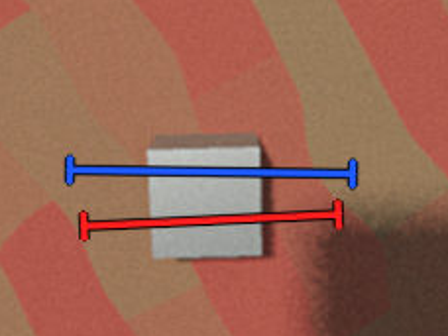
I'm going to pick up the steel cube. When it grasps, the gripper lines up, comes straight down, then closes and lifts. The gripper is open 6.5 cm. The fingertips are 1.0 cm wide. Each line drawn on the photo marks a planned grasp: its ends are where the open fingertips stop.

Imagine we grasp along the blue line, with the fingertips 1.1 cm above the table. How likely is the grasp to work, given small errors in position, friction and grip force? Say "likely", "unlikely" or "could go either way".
likely
